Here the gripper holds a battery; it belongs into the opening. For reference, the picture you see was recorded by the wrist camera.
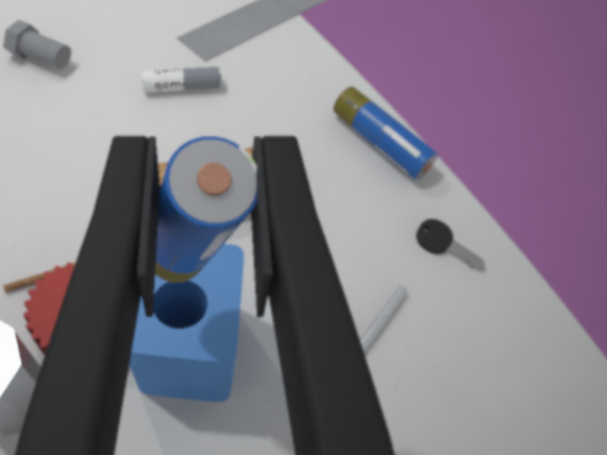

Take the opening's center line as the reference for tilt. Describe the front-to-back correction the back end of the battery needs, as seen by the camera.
Leaning away from the camera
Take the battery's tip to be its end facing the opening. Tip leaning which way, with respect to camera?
Away from the camera.
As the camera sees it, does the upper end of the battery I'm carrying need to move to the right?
No
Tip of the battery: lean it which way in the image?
Right
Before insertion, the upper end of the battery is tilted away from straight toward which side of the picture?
Right
